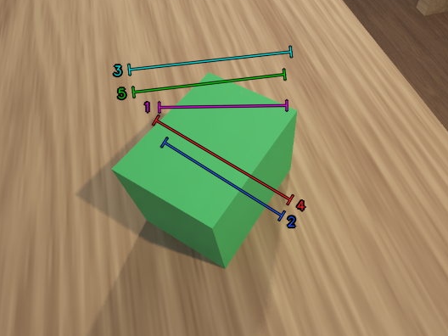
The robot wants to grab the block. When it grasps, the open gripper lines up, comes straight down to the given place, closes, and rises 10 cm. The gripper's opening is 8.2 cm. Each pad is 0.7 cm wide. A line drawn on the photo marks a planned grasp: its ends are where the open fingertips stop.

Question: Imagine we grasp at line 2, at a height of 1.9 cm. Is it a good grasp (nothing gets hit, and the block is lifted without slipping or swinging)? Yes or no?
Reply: Yes
